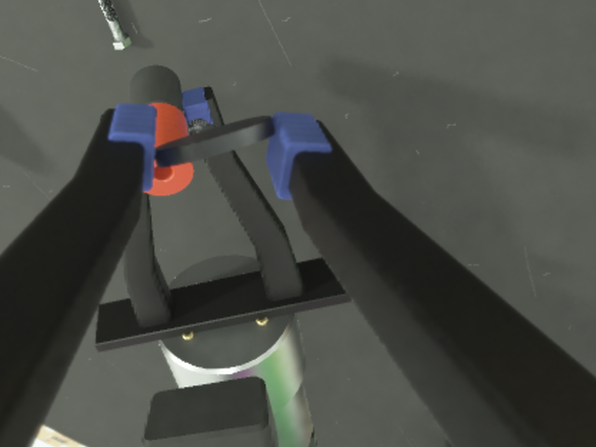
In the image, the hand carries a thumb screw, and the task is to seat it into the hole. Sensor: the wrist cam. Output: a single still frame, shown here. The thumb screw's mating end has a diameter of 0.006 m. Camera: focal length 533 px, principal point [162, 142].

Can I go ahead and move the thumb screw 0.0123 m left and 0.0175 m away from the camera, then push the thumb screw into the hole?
Not yet. Swing the thumb screw's back end 35° away from the camera, pivoting on its tip. Then make that move, and guide it straight in.
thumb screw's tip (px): [198, 128]
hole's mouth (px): [162, 173]
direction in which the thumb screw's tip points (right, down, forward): [-0.01, -0.09, 1.00]
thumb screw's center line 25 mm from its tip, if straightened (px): [209, 190]
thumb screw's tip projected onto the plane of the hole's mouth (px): [197, 124]
